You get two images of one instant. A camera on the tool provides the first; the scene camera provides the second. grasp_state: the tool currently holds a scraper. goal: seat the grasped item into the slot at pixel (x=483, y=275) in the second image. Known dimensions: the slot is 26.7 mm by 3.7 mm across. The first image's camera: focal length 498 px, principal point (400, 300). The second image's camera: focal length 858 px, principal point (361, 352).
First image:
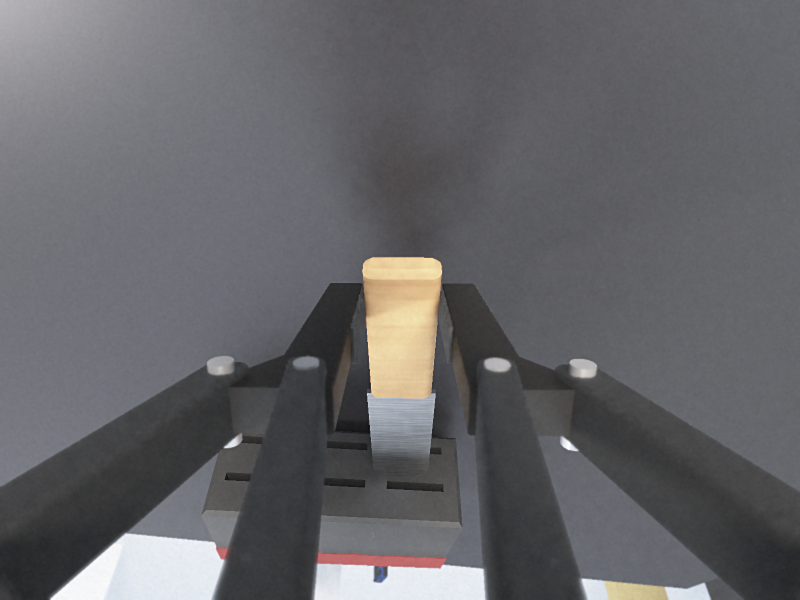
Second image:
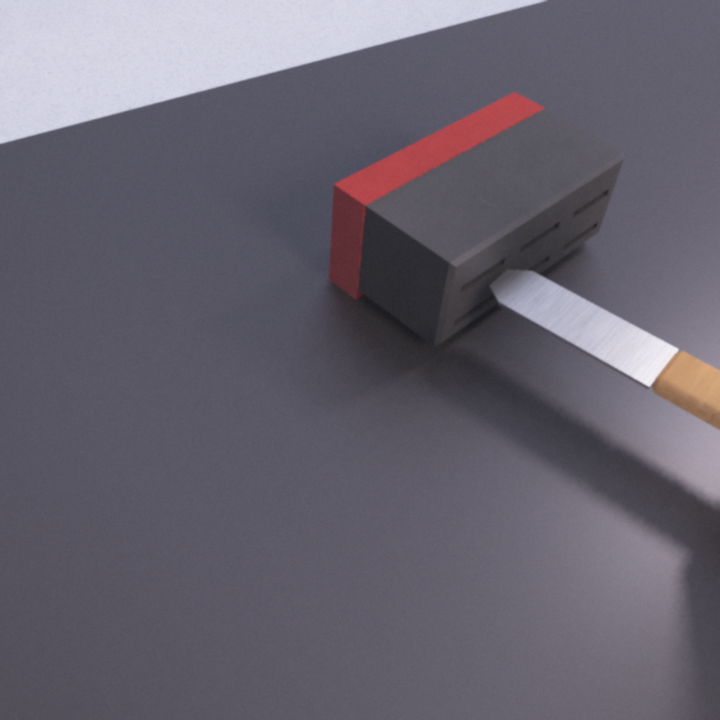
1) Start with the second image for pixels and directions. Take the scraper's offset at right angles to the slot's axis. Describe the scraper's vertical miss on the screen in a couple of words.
Too far up

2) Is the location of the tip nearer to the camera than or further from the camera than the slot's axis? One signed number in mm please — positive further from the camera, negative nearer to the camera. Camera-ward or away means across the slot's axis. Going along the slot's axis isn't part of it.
7.7

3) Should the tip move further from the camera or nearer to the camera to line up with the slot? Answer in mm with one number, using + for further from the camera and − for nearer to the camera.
-7.7

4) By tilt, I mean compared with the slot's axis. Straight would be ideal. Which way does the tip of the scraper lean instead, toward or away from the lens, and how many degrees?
Toward the lens, 4°

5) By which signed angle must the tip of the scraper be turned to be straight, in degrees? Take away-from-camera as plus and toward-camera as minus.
+4°

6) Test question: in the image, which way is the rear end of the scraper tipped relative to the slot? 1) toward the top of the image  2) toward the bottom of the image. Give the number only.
1

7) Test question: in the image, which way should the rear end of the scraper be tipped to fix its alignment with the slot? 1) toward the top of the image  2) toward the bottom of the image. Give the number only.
2
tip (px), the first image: (400, 475)
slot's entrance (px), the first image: (415, 486)
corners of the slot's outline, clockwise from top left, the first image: (386, 481), (443, 484), (443, 491), (386, 488)
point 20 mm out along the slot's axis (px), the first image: (421, 467)
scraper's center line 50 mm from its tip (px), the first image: (401, 421)
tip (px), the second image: (498, 278)
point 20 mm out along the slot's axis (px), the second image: (523, 302)
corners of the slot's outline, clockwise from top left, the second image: (461, 286), (505, 257), (503, 264), (460, 293)
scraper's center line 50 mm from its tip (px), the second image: (610, 339)
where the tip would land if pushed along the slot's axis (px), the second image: (492, 274)
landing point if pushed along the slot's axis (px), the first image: (400, 477)
